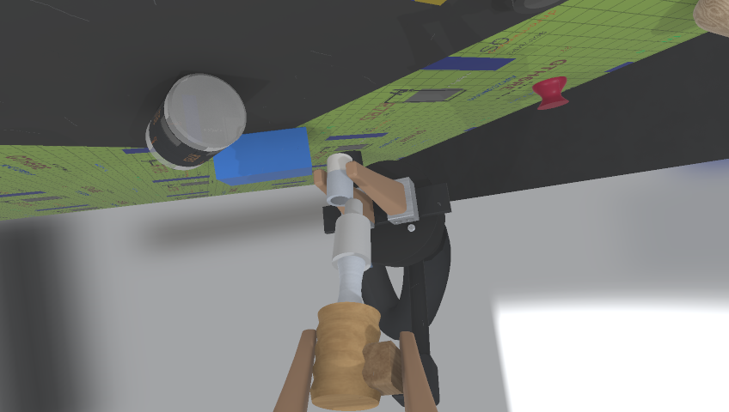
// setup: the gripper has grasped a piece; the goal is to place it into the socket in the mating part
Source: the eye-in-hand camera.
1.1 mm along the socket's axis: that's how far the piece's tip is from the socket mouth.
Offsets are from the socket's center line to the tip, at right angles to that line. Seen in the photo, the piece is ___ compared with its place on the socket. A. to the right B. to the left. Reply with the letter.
A

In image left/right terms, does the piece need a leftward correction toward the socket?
Yes

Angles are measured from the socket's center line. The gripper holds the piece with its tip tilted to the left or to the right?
The tip is tilted to the right.

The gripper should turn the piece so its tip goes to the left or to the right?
So the tip goes to the left.

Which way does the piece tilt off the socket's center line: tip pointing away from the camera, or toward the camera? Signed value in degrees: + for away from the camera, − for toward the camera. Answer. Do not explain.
+14

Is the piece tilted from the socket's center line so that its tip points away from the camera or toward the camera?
Away

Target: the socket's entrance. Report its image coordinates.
(340, 200)

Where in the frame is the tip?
(353, 203)

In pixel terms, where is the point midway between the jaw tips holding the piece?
(358, 336)

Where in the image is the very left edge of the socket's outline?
(330, 200)

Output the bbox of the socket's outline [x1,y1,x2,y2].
[330, 196, 349, 204]

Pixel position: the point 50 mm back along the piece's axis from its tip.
(350, 296)

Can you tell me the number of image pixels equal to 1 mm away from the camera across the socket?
0.9

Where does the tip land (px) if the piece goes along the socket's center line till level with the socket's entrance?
(353, 201)

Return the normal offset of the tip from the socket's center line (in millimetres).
6.9 mm
